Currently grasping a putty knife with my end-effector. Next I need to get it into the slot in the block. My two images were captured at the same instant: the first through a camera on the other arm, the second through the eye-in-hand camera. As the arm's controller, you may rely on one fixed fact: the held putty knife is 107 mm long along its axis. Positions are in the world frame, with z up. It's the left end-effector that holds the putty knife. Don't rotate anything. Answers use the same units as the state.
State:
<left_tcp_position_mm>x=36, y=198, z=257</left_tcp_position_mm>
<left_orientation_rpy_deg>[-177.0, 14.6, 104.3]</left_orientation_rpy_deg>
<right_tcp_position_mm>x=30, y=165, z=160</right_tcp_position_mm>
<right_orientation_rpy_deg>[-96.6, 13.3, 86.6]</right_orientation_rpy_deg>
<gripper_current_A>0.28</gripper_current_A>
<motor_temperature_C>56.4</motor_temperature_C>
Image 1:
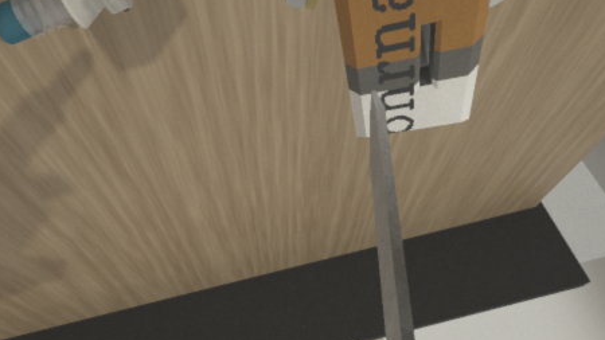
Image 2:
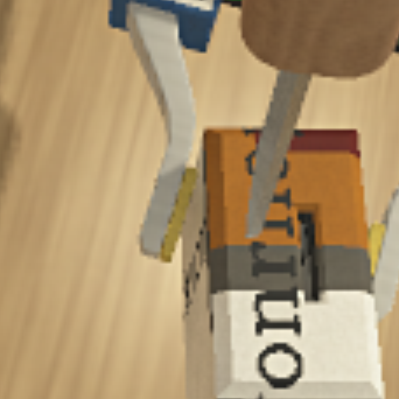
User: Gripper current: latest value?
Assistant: 0.28 A

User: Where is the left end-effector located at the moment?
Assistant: x=36, y=198, z=257

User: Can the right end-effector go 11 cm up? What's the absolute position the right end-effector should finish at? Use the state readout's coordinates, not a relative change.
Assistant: x=30, y=165, z=270
